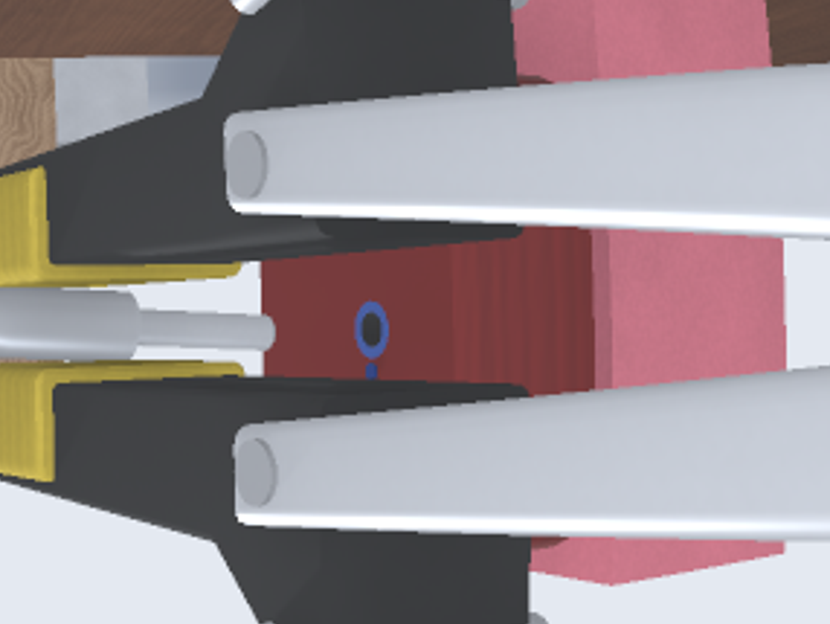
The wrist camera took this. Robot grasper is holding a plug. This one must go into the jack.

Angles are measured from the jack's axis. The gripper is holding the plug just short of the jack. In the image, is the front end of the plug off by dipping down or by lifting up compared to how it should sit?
down

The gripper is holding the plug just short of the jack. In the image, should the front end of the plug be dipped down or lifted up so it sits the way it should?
up

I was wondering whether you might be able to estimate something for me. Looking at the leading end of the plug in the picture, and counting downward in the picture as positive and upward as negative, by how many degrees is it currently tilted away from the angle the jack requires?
+4°

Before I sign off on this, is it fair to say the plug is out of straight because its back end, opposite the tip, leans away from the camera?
Yes
